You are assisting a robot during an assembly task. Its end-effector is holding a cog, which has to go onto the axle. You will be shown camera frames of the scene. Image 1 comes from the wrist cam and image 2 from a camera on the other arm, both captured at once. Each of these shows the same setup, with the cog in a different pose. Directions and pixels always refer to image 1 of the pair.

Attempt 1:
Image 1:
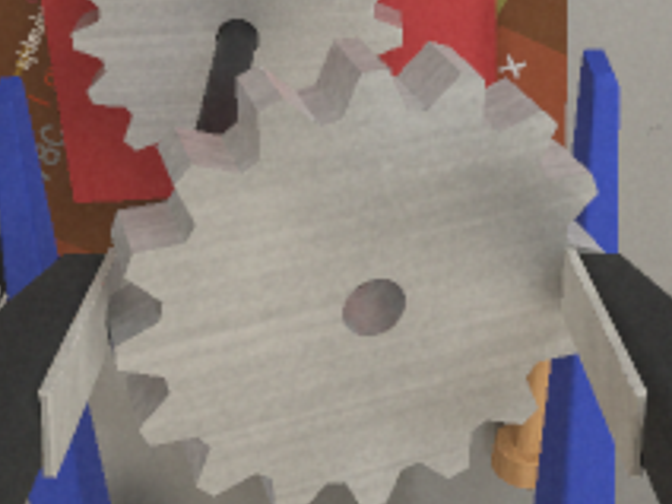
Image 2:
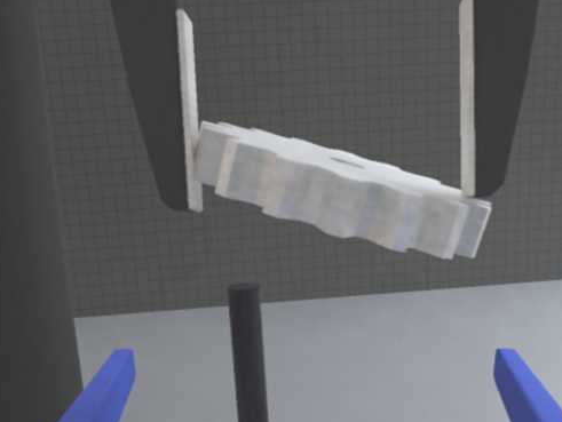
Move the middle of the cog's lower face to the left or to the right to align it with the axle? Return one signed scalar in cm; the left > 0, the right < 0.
1.62
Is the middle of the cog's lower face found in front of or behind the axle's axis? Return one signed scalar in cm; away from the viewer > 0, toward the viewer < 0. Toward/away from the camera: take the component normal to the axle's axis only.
-0.27
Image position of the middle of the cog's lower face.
(347, 265)
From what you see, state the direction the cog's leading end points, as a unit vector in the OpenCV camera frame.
[-0.31, -0.39, 0.87]

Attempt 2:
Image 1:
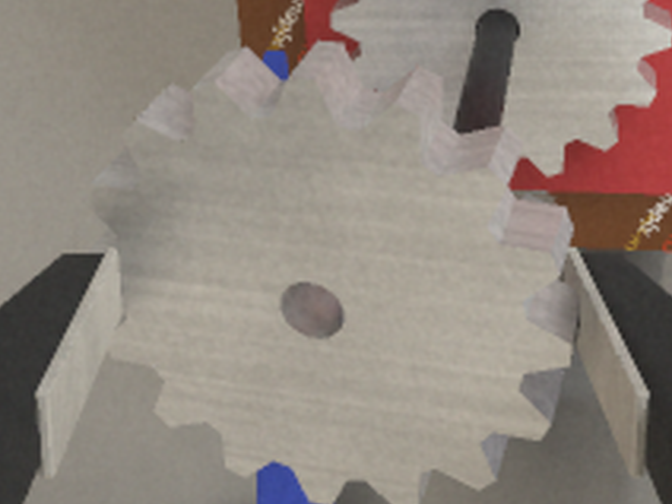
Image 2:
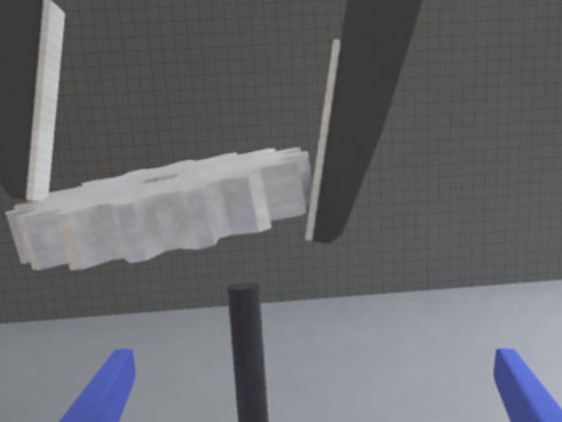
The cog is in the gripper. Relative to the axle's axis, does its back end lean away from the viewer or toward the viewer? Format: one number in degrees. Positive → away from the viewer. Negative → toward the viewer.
5
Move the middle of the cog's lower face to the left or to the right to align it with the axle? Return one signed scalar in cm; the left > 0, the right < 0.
-1.06
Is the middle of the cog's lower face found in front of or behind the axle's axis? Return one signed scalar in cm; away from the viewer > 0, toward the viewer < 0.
0.46
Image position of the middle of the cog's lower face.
(337, 264)
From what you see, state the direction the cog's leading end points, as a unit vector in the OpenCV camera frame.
[0.30, -0.43, 0.85]

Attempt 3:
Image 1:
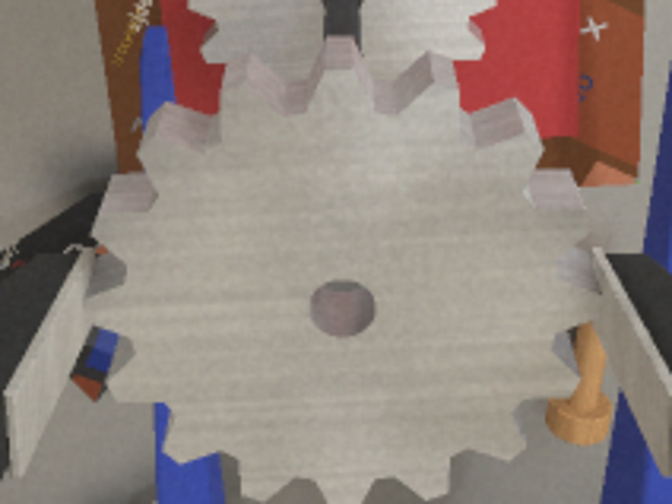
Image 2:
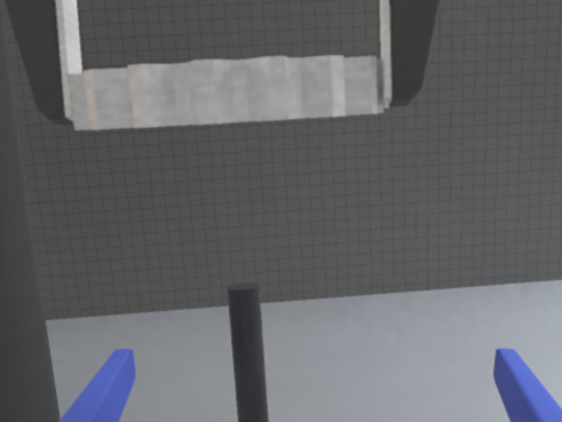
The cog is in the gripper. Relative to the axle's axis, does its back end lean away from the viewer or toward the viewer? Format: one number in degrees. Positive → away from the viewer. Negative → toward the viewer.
0
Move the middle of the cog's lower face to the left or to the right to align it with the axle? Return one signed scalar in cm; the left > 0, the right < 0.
0.00
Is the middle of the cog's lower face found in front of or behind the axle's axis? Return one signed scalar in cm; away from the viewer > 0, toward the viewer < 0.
0.00
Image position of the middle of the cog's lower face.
(342, 264)
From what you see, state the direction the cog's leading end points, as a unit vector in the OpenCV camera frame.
[0.00, -0.40, 0.92]

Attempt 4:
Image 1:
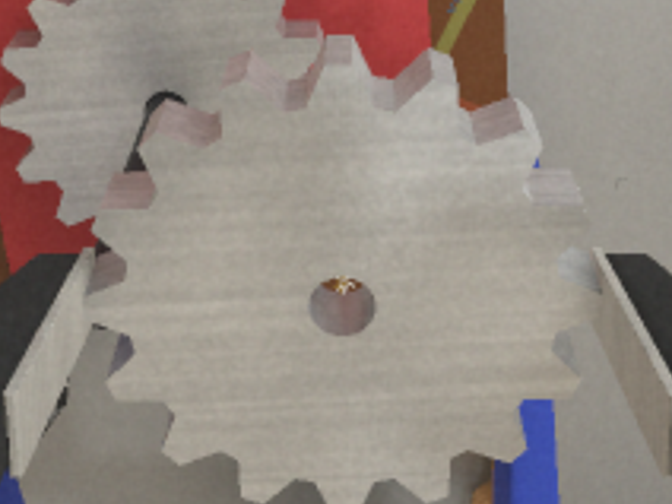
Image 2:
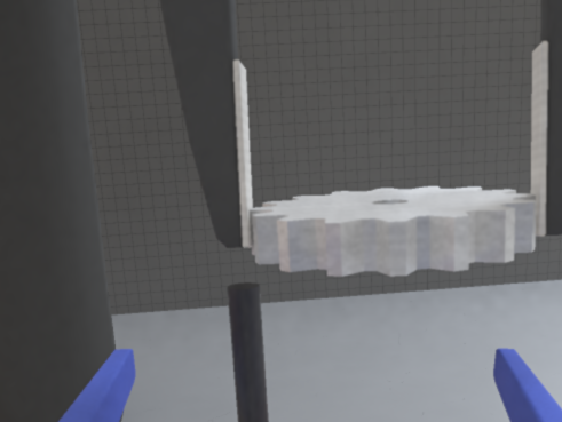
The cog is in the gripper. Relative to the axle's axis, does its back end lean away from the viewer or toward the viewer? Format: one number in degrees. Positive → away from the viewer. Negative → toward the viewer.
0
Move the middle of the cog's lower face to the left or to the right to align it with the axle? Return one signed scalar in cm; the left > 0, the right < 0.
2.42
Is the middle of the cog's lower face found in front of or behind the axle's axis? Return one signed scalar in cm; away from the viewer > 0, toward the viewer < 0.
-1.24
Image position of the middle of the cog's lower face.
(342, 265)
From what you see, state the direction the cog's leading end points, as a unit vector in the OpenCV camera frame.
[0.01, -0.37, 0.93]

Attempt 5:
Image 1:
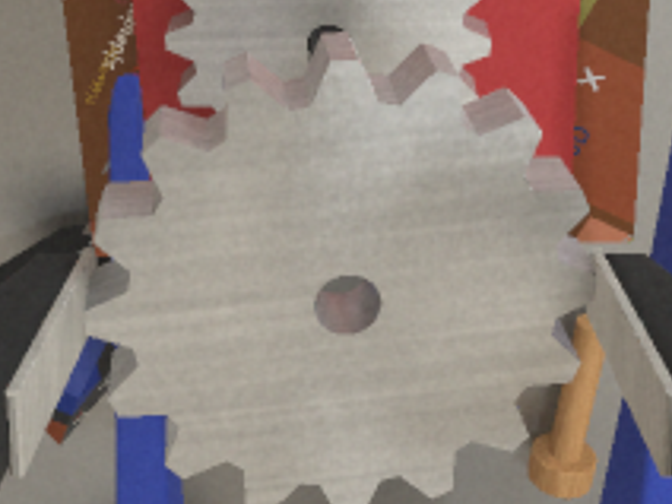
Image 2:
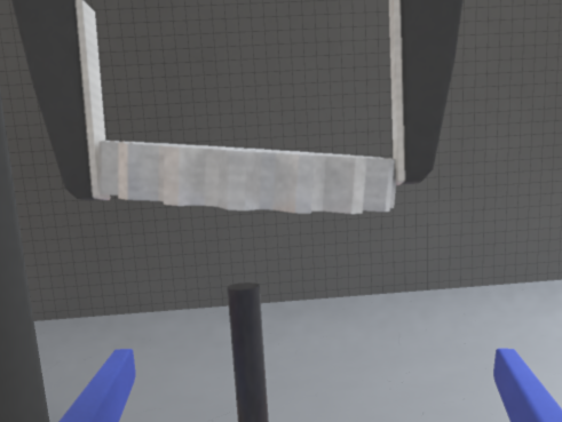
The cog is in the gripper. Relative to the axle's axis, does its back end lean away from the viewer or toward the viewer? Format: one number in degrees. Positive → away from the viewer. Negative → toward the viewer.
-3
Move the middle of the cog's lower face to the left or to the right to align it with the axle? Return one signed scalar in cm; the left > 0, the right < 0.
0.17
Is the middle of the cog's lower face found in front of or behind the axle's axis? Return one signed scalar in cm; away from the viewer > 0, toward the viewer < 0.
-0.21
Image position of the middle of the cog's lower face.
(338, 265)
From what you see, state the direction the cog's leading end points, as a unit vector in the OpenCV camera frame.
[-0.11, -0.35, 0.93]
